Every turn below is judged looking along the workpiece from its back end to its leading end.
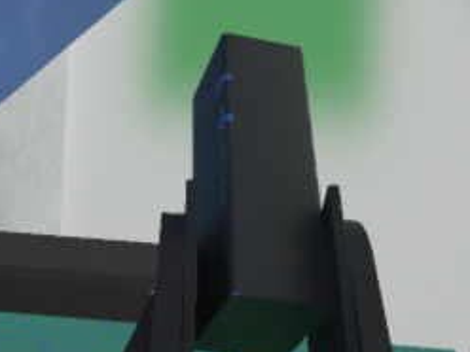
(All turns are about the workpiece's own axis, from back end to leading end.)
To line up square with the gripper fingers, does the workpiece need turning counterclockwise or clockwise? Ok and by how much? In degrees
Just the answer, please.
Counterclockwise, 14°
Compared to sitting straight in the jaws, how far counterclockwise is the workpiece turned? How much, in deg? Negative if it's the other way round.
-14
